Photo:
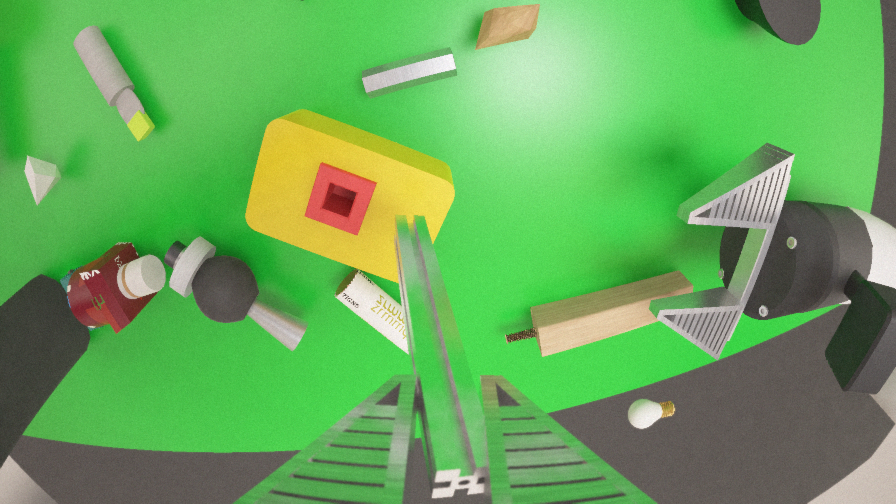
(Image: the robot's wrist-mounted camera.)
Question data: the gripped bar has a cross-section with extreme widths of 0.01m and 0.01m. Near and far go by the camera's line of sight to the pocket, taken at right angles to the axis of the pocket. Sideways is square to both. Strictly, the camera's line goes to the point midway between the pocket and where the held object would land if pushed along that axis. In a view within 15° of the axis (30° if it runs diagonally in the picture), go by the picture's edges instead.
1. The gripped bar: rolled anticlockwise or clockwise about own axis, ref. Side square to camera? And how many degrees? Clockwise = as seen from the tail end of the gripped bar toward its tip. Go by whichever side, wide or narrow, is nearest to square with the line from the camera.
Clockwise, 14.0°

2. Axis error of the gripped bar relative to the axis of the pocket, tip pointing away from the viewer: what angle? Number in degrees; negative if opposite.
0.0

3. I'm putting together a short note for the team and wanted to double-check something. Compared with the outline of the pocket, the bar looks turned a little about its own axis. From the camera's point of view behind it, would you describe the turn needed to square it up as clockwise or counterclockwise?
Clockwise

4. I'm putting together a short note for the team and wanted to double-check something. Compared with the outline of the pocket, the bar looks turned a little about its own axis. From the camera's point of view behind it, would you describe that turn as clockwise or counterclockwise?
Counterclockwise

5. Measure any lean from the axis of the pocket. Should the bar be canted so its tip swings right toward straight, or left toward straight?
Right

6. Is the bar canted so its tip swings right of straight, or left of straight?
Left

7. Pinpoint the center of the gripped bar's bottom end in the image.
x=408, y=228

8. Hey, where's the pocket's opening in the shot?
x=338, y=201

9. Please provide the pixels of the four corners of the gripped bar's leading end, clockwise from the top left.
x=395, y=214, x=424, y=215, x=421, y=241, x=393, y=240

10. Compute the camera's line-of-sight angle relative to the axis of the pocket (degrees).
23.2°

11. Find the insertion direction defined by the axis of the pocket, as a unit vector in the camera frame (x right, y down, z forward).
[-0.04, -0.46, 0.89]

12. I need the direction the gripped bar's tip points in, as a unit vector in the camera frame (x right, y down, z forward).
[-0.17, -0.50, 0.85]

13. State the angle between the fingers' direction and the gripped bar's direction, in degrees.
11.3°

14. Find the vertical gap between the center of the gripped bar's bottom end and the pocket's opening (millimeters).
20 mm

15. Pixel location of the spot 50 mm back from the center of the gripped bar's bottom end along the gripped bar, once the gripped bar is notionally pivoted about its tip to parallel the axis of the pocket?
x=399, y=312

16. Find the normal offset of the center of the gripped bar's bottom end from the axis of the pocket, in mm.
29 mm
